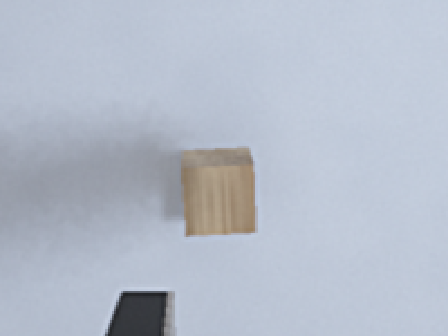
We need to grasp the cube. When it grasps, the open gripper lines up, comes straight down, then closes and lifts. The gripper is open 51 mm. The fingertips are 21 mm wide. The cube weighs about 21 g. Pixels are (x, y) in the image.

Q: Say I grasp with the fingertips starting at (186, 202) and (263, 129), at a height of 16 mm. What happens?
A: A finger hits the cube on the way in.
